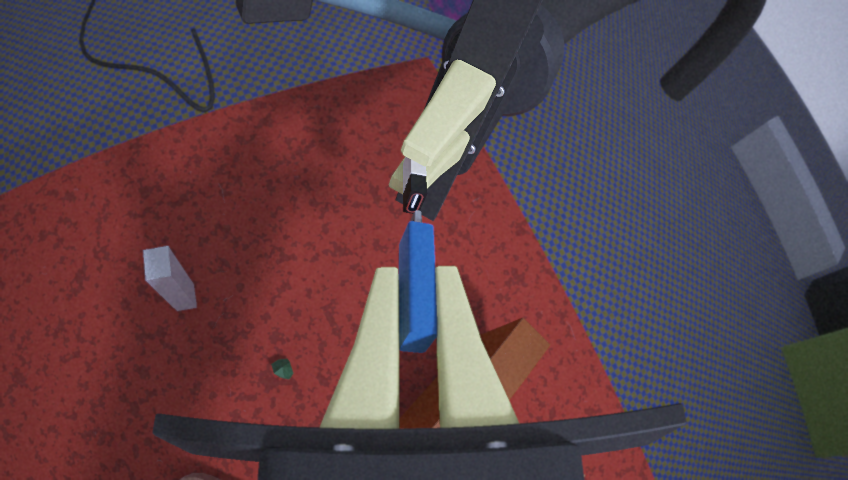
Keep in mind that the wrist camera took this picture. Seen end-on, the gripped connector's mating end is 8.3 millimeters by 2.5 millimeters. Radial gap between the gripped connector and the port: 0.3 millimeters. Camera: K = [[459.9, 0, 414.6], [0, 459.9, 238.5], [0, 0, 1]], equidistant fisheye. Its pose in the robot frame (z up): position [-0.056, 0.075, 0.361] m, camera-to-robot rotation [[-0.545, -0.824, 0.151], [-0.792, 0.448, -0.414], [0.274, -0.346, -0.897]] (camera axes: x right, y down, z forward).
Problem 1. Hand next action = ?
It's lined up and straight, so slide it straight in.

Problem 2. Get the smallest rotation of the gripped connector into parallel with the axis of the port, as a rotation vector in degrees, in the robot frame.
[0, 0, 0]

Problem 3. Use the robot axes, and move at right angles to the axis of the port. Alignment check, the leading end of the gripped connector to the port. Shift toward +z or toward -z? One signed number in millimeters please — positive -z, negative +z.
+0.2

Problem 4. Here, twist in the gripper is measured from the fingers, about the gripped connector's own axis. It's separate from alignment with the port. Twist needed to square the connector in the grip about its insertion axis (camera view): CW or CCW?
CCW

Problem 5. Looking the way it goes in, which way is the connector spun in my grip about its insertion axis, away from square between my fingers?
Clockwise

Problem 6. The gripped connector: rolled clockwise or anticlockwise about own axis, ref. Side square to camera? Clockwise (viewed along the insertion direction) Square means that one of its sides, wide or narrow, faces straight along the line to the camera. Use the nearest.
clockwise
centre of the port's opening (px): (414, 202)
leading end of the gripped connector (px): (415, 217)
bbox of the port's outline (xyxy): [407, 194, 421, 211]
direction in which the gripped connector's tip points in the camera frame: [-0.02, -0.80, 0.60]
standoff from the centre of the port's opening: 6.8 mm
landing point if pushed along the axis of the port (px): (414, 202)
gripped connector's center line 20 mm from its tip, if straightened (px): (416, 269)
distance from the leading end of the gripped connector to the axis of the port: 0.3 mm
